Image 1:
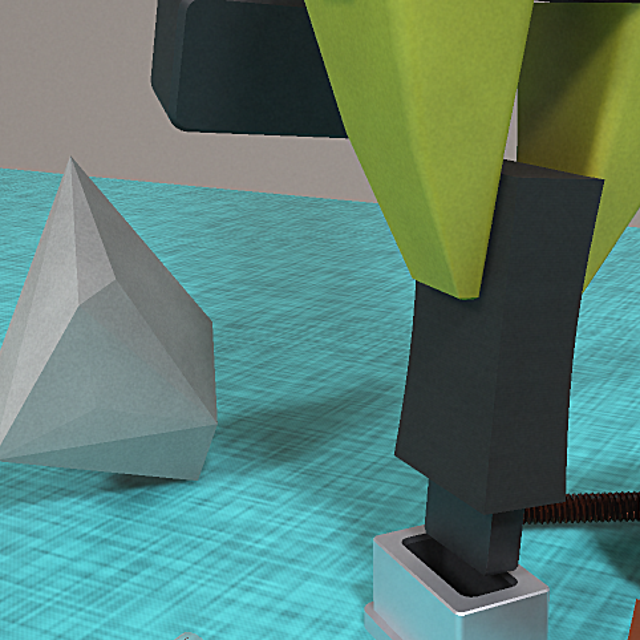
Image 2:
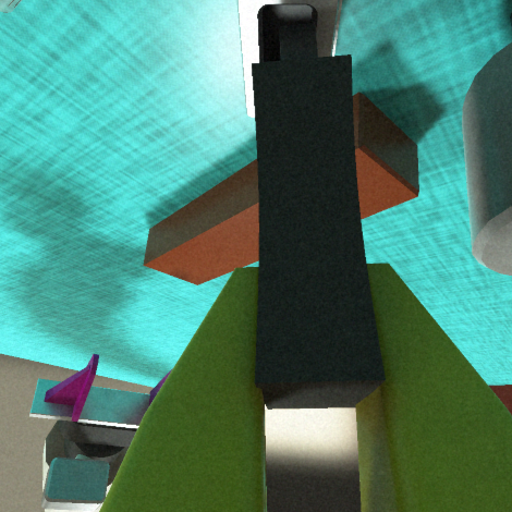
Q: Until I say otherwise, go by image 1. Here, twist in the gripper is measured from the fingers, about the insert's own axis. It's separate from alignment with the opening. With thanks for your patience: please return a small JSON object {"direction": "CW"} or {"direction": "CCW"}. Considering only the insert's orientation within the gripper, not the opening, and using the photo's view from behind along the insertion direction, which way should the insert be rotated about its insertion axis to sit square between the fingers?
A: {"direction": "CW"}
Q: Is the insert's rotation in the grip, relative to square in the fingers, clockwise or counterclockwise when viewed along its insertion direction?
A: Counterclockwise
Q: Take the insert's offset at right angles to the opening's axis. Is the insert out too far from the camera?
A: Yes
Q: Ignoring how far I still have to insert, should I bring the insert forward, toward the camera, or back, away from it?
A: I should bring it forward.
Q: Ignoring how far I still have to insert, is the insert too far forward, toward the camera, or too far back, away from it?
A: It's too far back.
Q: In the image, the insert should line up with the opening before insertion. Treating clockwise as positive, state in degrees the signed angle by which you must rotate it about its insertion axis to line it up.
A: +2°
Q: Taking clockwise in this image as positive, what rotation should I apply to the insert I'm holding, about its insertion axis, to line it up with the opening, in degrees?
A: +2°
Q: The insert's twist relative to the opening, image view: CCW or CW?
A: CCW
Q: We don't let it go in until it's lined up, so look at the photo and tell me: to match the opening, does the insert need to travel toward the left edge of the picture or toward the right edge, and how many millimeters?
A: Toward the left edge, 2.3 mm
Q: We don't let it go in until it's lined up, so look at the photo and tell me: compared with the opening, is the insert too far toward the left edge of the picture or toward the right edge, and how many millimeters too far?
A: Toward the right edge, 2.3 mm
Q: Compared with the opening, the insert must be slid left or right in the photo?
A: Left
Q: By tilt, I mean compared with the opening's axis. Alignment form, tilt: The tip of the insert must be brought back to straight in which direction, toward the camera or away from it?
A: The tip must be brought back 3° away from the camera.
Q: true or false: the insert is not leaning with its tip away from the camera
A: true
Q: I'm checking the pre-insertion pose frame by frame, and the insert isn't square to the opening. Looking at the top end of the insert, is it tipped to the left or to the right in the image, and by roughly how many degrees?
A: To the right, about 4°
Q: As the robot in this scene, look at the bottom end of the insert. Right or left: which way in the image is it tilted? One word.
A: left
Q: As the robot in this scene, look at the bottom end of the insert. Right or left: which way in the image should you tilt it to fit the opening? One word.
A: right
